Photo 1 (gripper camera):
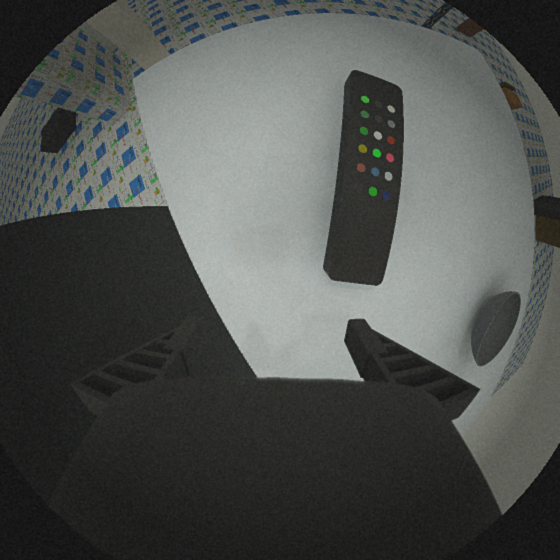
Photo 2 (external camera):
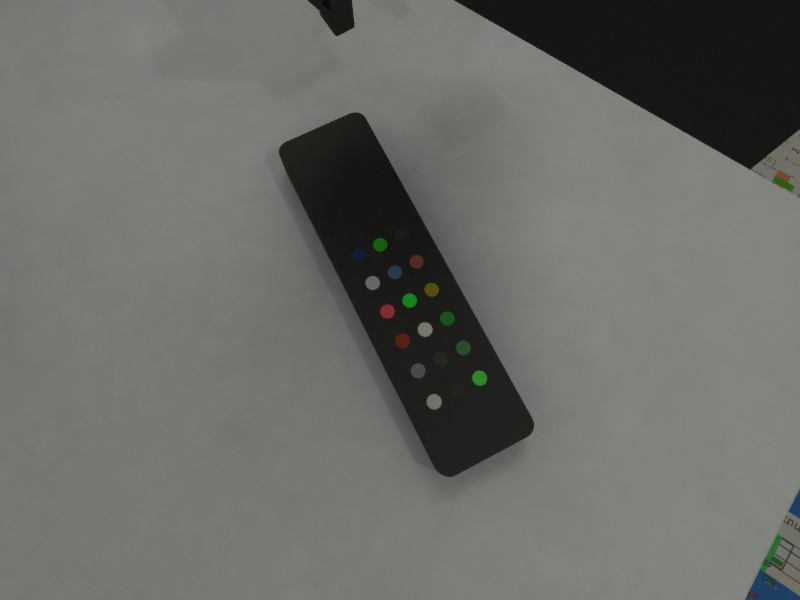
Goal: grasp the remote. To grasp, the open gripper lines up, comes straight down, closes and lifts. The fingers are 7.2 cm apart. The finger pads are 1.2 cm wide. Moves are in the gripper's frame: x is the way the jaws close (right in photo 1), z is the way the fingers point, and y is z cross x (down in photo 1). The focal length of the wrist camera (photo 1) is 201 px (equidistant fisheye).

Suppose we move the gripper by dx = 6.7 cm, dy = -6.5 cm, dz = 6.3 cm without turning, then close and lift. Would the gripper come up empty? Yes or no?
No

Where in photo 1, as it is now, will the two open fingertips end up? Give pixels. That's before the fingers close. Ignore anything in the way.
(320, 203) and (403, 213)

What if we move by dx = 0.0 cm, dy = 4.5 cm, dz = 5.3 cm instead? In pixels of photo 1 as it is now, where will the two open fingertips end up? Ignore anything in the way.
(233, 339) and (318, 340)

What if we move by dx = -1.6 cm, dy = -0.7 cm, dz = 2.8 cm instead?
(196, 294) and (309, 296)

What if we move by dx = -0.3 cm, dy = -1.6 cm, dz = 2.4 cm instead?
(210, 283) and (332, 285)
